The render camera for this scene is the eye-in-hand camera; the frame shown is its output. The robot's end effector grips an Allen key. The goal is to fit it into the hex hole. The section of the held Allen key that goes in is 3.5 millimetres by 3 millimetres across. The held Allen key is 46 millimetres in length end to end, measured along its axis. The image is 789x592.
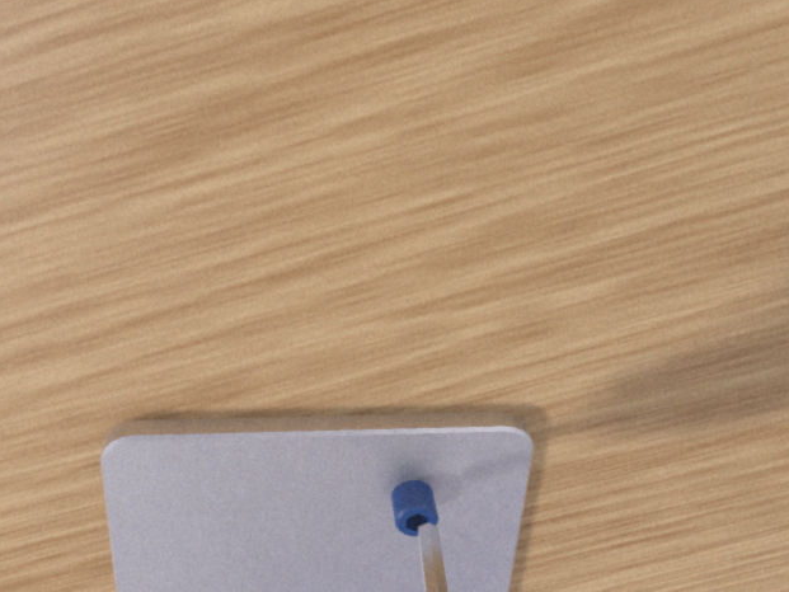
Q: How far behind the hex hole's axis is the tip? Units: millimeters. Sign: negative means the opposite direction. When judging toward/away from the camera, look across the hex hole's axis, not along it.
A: -1.7
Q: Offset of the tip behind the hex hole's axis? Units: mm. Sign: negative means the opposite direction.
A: -1.7
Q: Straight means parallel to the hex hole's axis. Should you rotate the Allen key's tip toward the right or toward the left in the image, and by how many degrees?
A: Toward the left, 3°
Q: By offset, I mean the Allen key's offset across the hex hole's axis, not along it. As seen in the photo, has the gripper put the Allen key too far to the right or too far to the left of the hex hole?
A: It has put it too far to the right.
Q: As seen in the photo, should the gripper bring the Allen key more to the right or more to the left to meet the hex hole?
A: It should bring it more to the left.
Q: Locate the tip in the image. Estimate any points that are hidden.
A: (427, 529)
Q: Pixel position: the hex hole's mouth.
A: (417, 522)
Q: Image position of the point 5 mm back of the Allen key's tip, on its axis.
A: (431, 558)
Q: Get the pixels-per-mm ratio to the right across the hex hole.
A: 6.4
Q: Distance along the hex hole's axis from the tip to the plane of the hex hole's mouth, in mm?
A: 2.9 mm
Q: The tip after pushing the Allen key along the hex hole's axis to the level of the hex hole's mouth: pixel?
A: (424, 513)
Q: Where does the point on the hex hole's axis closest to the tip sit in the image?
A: (420, 538)
